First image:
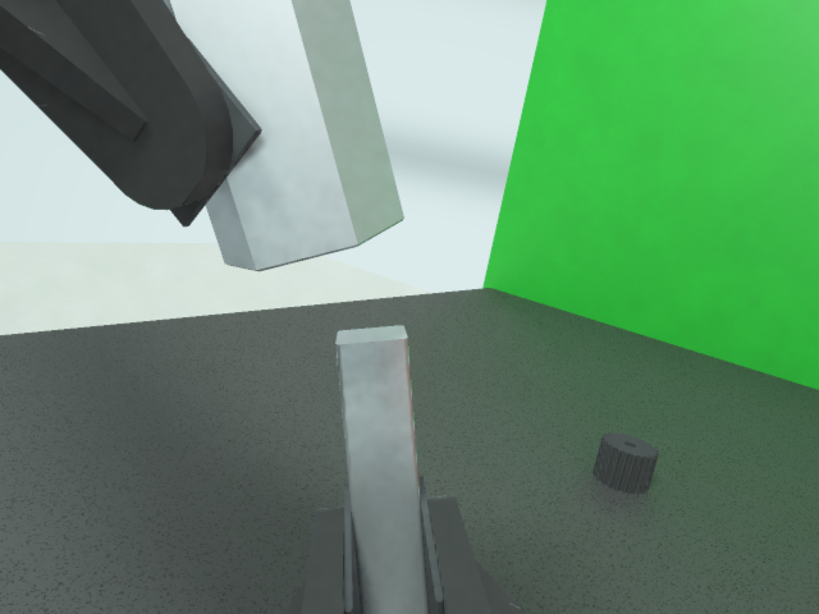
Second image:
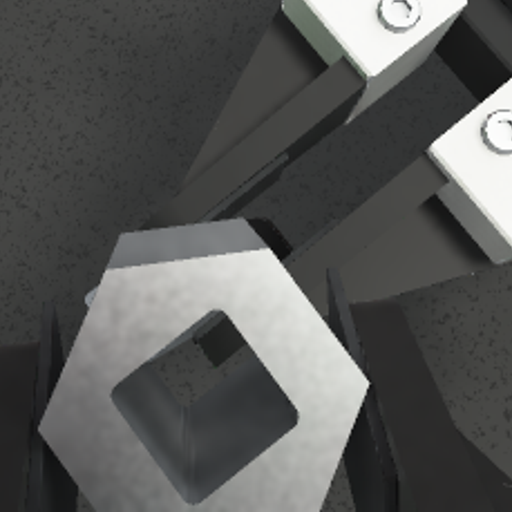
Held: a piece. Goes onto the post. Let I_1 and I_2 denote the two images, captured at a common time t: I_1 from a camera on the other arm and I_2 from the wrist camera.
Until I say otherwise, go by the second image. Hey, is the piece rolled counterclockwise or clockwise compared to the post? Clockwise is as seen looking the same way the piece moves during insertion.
Clockwise
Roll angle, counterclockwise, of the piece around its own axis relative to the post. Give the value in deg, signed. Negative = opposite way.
-2
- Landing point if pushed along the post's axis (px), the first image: (325, 346)
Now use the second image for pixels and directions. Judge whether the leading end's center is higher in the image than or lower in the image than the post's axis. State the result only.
Lower
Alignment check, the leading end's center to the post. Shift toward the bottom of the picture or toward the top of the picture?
Up
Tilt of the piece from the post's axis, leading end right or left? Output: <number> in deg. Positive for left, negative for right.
11
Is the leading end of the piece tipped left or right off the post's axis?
Left
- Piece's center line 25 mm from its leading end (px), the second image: (203, 392)
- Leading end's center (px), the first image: (315, 243)
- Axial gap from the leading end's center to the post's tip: 13.4 mm
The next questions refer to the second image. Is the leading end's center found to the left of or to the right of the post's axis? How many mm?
Right, 7.9 mm
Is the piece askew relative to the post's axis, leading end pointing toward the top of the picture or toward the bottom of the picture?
Up
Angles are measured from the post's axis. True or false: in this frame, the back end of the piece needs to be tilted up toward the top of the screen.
True
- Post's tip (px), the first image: (371, 334)
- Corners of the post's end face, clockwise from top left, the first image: (337, 330), (403, 325), (408, 338), (335, 344)
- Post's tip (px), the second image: (143, 306)
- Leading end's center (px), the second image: (194, 333)
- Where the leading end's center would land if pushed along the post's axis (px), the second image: (216, 321)
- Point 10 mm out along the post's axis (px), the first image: (365, 261)
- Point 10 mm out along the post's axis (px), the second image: (121, 314)
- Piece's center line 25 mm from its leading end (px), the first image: (254, 36)
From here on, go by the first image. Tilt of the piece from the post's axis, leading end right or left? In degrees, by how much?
Right, 10°
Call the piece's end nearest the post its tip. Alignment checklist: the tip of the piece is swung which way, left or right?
right
